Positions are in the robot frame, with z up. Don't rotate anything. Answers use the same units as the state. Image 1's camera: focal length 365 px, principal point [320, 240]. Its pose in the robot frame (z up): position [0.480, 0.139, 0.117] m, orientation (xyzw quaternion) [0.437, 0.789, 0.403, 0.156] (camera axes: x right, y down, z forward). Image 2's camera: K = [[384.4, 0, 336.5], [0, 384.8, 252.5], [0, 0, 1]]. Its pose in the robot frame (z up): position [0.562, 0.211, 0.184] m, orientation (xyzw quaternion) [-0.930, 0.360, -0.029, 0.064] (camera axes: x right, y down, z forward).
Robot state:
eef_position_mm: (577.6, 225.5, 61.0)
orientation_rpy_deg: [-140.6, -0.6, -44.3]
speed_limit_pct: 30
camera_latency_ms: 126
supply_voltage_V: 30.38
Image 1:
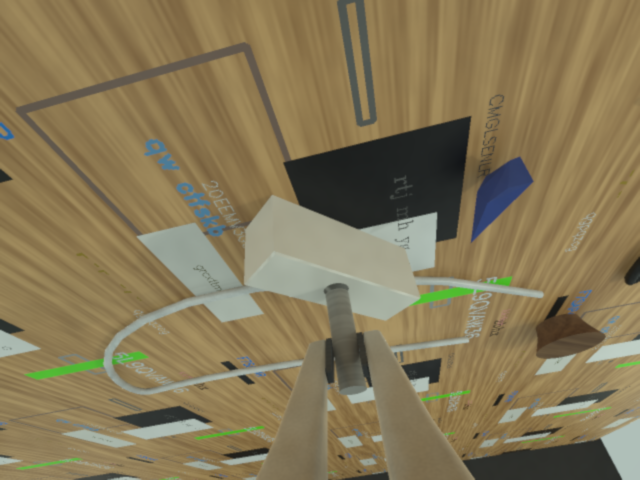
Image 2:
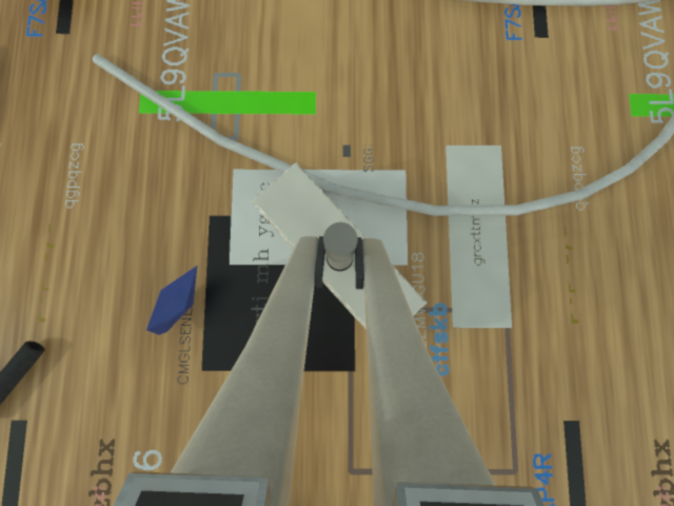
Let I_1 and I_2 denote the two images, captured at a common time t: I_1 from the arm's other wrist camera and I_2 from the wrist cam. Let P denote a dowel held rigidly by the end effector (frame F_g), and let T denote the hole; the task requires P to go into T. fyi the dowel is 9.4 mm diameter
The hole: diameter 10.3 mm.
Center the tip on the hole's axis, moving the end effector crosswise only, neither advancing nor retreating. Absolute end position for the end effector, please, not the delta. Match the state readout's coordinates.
(577.5, 225.3, 61.0)
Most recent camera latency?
126 ms
